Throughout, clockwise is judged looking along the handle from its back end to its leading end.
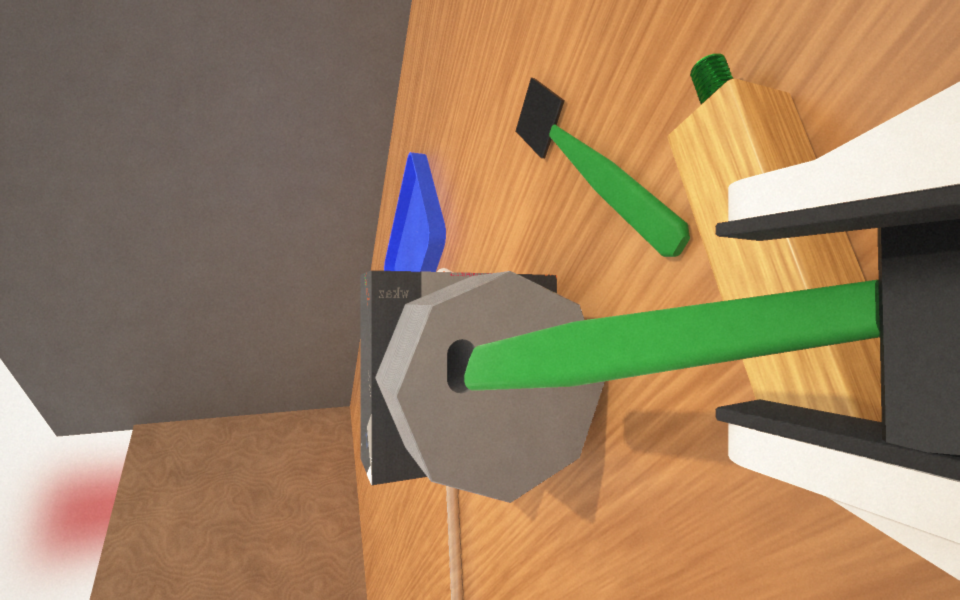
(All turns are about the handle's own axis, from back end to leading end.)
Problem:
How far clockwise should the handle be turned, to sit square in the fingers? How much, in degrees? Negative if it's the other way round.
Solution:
-23
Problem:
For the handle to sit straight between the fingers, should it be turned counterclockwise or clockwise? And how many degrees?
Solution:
counterclockwise, 23°
